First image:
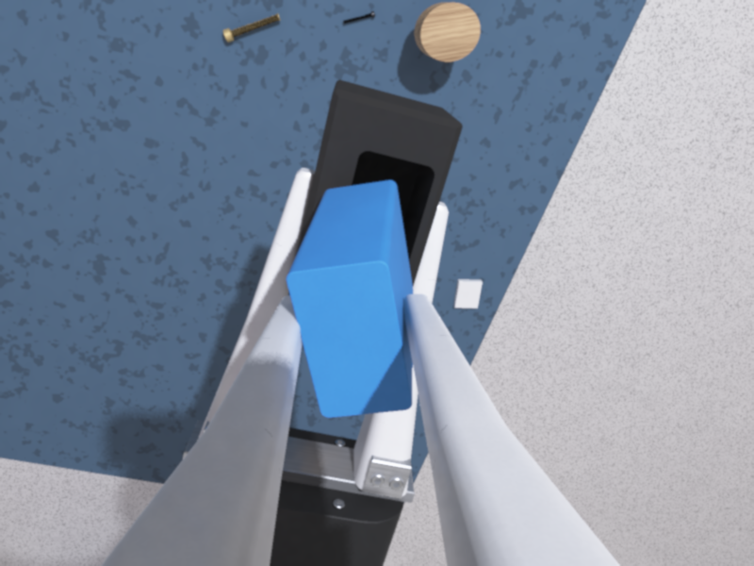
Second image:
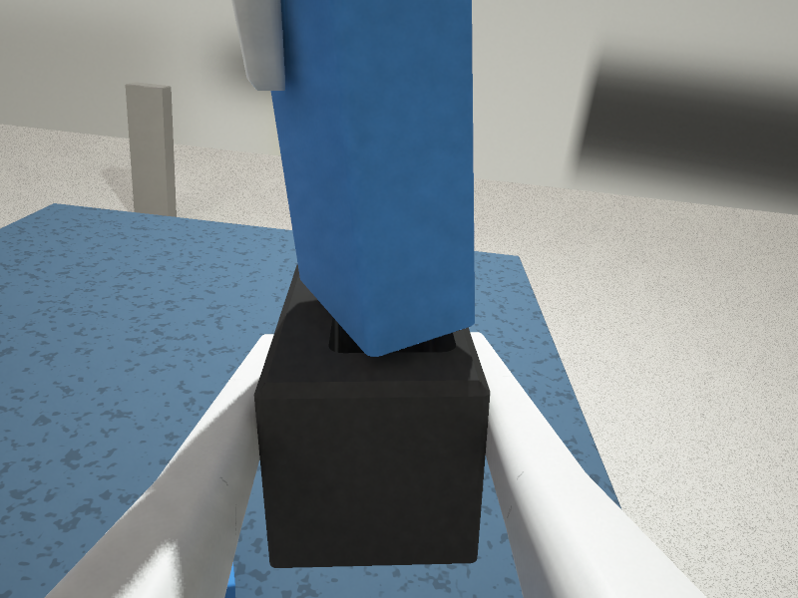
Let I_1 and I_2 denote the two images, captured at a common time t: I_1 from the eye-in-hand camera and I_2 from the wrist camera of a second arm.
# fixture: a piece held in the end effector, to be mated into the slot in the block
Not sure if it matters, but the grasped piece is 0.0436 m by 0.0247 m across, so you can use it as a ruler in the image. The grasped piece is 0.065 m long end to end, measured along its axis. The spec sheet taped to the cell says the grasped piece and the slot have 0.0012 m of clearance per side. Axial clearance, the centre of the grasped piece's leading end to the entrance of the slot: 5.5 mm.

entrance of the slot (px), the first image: [381, 221]
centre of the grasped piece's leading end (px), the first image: [370, 244]
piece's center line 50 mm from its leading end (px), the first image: [357, 315]
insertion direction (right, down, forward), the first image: [-0.04, -0.39, 0.92]
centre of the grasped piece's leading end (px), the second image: [380, 299]
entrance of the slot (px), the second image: [390, 308]
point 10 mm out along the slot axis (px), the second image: [390, 269]
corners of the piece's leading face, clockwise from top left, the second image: [297, 277], [387, 254], [479, 324], [370, 360]
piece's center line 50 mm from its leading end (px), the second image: [359, 66]
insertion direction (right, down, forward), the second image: [-0.01, 0.92, 0.39]
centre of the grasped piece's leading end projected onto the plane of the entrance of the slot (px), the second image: [380, 321]
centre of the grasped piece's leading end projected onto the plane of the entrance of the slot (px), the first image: [369, 239]

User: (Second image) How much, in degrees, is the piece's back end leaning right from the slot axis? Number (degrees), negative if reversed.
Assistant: -4

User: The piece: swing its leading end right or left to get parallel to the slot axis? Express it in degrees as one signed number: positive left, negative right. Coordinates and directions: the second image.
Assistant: +4

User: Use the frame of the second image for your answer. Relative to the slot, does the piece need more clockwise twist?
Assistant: Yes.

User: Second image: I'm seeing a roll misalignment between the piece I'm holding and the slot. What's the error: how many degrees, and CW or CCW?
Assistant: 24° CCW

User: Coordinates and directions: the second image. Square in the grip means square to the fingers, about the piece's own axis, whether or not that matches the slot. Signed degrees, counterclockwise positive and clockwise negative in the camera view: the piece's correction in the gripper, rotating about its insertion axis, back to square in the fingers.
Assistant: -10°

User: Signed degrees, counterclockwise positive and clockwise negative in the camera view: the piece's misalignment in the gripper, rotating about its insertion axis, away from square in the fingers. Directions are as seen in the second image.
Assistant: 10°

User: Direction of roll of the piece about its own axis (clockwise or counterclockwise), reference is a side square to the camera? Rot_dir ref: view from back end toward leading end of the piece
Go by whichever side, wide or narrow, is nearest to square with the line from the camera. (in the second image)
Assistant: counterclockwise

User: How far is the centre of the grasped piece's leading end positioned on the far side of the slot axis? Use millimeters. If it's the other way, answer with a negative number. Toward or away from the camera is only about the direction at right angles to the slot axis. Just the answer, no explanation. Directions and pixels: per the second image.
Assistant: -7

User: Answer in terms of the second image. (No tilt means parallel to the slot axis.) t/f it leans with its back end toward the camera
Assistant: true

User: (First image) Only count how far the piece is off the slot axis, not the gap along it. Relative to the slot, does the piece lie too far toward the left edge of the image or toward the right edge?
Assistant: It lies too far toward the left edge.
